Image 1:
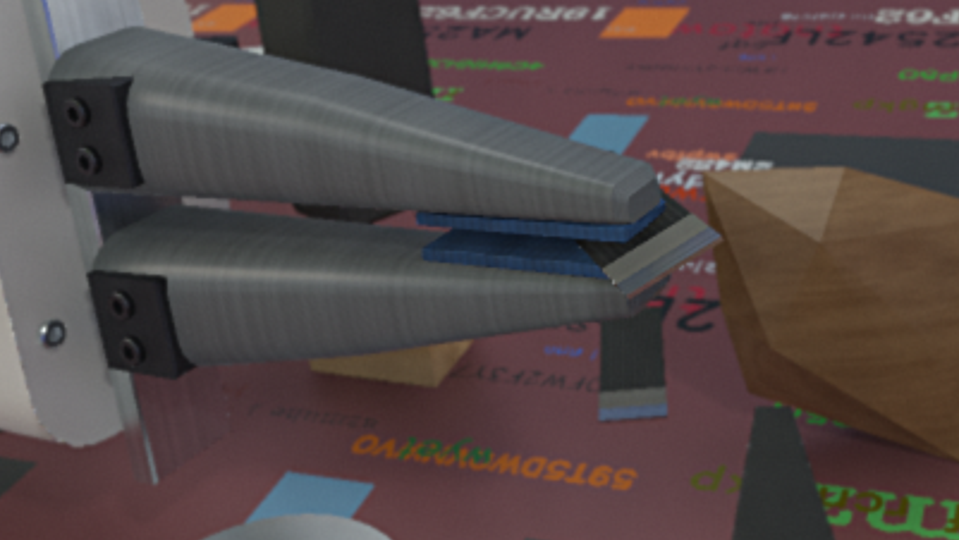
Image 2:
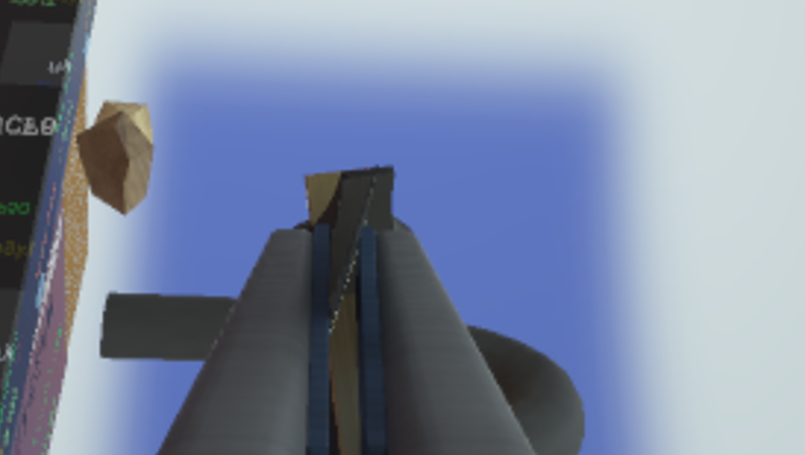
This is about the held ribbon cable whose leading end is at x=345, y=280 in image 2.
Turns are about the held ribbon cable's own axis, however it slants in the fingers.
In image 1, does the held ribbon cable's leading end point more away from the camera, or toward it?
Toward
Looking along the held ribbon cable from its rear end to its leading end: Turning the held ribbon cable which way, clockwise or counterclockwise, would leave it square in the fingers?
Counterclockwise
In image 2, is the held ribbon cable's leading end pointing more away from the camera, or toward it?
Away
